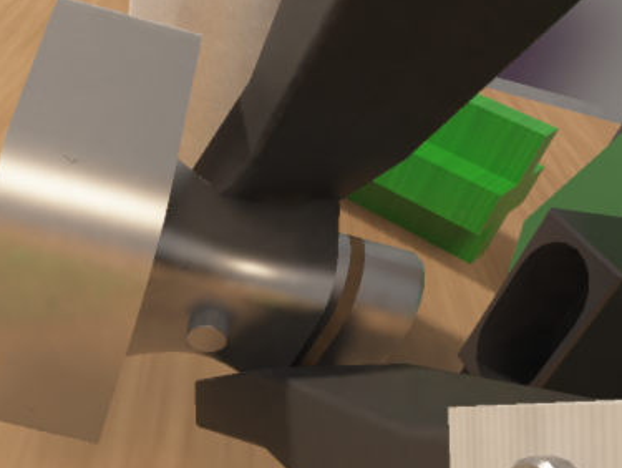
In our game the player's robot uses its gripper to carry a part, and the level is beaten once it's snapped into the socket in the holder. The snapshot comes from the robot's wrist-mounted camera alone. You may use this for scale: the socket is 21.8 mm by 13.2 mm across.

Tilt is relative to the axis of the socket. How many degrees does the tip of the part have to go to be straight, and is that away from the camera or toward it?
12.5°, away from the camera
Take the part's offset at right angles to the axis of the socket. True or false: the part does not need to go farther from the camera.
True
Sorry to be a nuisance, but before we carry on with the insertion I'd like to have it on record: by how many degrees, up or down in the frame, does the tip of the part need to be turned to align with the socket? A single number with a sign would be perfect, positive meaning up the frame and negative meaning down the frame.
+8.8°
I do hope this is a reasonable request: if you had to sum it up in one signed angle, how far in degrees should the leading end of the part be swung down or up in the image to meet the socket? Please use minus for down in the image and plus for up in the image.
+8.8°
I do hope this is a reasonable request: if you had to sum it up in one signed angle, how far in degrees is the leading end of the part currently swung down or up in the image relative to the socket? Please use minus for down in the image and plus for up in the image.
-8.8°
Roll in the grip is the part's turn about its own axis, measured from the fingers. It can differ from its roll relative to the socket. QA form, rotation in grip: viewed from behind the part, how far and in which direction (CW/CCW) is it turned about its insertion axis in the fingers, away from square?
30.7° CCW
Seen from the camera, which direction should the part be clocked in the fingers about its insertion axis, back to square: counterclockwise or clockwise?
clockwise
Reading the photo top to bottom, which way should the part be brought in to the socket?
Toward the top
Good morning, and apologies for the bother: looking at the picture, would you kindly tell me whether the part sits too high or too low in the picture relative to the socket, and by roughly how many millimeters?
Too low, by 1.8 mm
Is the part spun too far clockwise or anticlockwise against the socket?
clockwise
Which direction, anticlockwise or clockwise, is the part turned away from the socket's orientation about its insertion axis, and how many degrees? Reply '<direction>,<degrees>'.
clockwise,17.6
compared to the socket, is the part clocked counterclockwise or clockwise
clockwise
